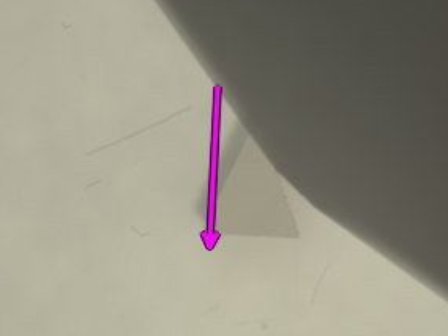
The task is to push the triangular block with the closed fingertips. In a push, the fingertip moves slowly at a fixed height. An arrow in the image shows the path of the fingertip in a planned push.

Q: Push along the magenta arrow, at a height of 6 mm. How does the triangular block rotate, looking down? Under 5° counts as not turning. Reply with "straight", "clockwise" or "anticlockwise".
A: anticlockwise
